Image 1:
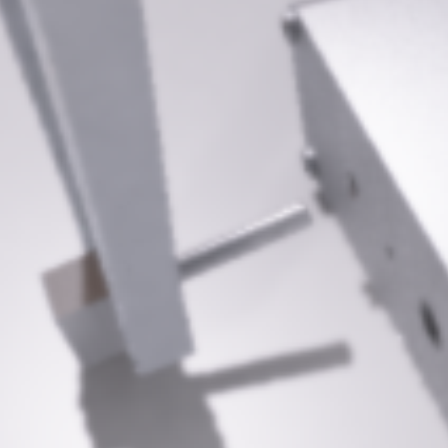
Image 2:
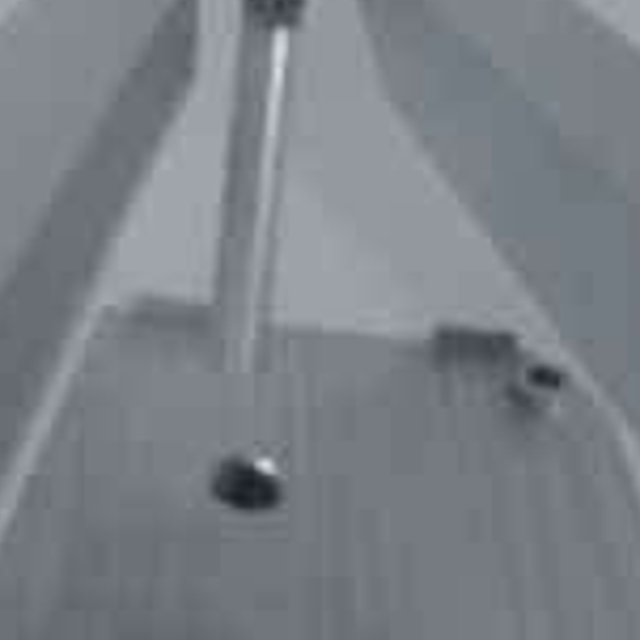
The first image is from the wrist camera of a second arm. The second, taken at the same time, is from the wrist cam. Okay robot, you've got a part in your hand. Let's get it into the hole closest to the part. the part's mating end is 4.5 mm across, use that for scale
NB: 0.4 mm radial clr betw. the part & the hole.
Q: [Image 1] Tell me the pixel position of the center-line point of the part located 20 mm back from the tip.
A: [196, 261]

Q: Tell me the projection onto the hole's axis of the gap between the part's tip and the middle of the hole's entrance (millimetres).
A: 8

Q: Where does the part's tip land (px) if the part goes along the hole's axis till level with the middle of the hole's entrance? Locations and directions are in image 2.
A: [223, 468]

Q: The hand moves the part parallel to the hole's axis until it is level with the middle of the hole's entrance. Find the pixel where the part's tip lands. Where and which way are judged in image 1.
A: [356, 197]

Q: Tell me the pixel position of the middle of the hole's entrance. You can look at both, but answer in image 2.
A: [247, 483]

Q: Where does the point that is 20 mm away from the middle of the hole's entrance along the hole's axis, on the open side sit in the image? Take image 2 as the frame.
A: [274, 242]

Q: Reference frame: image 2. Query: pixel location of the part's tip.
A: [234, 370]

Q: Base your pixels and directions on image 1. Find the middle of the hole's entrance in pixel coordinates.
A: [352, 185]

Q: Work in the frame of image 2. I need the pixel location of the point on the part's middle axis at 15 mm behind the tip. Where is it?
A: [255, 173]

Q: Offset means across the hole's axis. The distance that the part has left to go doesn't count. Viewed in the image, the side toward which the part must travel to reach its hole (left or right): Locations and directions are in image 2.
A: Right

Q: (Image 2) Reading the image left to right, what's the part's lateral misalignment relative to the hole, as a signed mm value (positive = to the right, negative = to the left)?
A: -2 mm

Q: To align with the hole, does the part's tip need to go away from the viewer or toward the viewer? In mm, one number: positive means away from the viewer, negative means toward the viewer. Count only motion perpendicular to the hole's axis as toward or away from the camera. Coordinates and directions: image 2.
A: -1

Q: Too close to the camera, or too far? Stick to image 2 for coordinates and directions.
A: Too far.

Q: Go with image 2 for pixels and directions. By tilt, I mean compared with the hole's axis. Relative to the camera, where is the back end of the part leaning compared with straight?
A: Away from the camera

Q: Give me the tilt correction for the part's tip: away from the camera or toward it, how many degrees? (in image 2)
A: Away from the camera, 9°

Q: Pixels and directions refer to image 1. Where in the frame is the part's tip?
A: [308, 212]

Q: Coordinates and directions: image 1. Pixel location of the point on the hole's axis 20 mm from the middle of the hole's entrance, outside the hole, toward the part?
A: [237, 220]
